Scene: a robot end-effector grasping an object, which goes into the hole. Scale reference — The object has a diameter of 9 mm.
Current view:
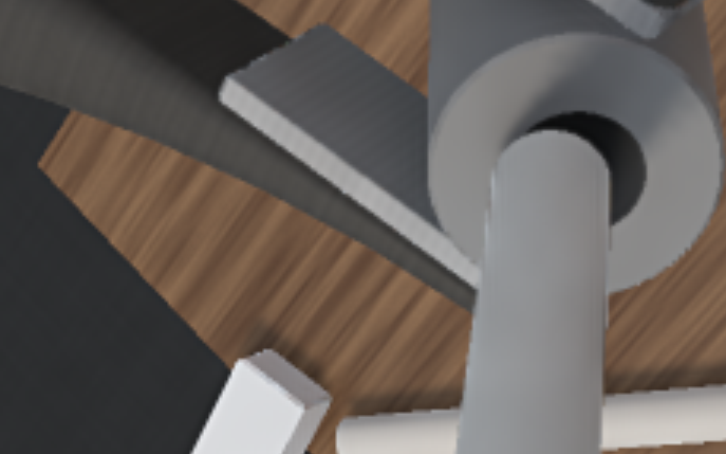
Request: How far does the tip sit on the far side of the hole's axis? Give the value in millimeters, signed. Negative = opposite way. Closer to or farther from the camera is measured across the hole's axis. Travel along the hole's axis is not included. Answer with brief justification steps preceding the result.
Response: Tip at (551, 182), hole at (576, 175)
Gap along the axis ≈ 2.3 mm
Pushed straight in, it lands at (551, 165)
Its miss has a component of 11.1 px closer to the camera
Scale that way ≈ 11.77 px/mm
Offset = 11.1 / 11.77 = 0.9 mm
Answer: -0.9

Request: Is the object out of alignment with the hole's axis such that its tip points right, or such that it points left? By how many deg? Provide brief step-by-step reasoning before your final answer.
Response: Tip at (551, 182)
30 mm back along its center line: (534, 386)
If it were straight, that would be at (565, 432)
The difference has a component of 27.8 px left
At about 15.43 px/mm, that's 27.8 / 15.43 = 1.8 mm
Its rear end leans asin(1.8 / 30) = 3° that way, so its tip points right
Answer: 3° right

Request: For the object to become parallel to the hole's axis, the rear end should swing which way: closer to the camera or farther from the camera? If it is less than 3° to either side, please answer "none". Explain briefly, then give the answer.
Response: Tip at (551, 182)
30 mm back along its center line: (534, 386)
If it were straight, that would be at (565, 432)
The difference has a component of 45.2 px closer to the camera
At about 12.48 px/mm, that's 45.2 / 12.48 = 3.6 mm
Its rear end leans asin(3.6 / 30) = 7° that way, so its tip points farther from the camera
Answer: Farther
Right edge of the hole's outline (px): (646, 170)
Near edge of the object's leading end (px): (549, 130)
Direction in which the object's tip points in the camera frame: [0.05, -0.65, 0.76]
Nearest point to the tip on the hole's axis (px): (577, 191)
